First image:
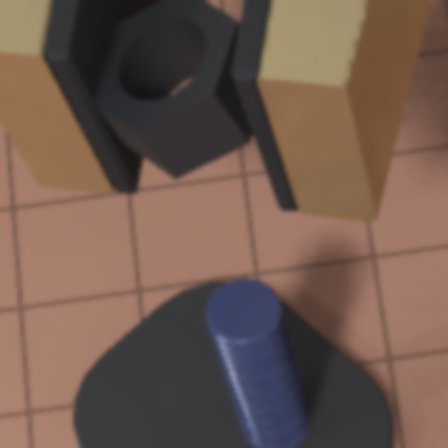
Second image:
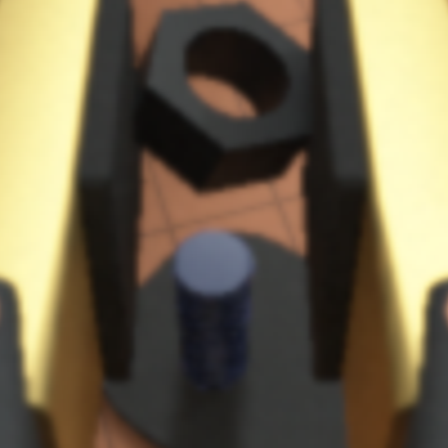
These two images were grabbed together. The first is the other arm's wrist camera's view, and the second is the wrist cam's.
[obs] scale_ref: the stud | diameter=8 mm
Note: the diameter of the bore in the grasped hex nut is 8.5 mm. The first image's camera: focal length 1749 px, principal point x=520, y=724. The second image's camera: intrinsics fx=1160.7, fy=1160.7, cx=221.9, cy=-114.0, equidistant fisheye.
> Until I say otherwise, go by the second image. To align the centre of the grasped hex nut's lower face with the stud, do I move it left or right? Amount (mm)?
0.2 mm right
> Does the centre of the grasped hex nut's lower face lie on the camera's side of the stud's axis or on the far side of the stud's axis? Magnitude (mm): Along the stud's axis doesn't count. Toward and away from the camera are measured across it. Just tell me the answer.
2.8 mm to the camera's side
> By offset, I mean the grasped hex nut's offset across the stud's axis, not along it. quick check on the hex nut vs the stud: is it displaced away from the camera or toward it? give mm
toward the camera, 2.8 mm
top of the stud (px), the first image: x=243, y=309
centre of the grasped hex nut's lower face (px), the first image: x=200, y=111
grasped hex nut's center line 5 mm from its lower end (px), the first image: x=172, y=73
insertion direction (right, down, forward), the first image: [0.01, 0.33, 0.94]
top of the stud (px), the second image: x=212, y=261
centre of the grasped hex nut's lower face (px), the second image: x=208, y=122
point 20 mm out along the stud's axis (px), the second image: x=211, y=146
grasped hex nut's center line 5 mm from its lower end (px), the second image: x=229, y=84
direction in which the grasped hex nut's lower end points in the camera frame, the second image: [-0.32, 0.71, 0.63]
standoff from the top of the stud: 27.4 mm
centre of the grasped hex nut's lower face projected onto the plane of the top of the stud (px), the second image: x=211, y=286
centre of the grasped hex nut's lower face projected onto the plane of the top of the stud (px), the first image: x=249, y=286
